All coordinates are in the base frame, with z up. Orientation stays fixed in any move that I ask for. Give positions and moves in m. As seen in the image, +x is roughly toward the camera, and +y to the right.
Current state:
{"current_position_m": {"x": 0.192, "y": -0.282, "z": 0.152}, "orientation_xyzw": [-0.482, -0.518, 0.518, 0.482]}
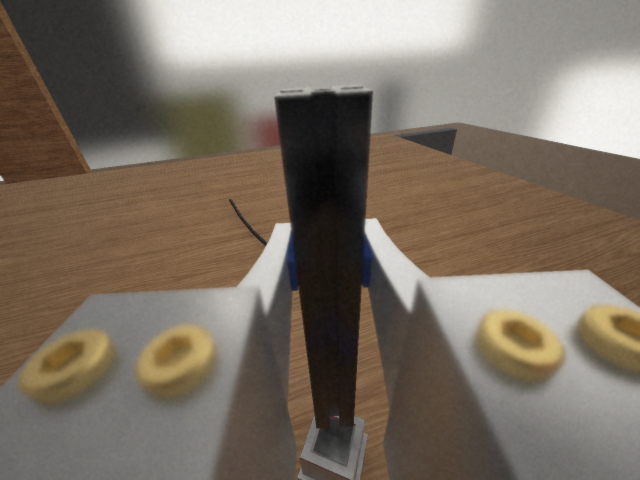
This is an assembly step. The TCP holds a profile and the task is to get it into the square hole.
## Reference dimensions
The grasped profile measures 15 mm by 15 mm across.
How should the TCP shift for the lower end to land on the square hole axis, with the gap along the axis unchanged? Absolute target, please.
{"x": 0.194, "y": -0.282, "z": 0.152}
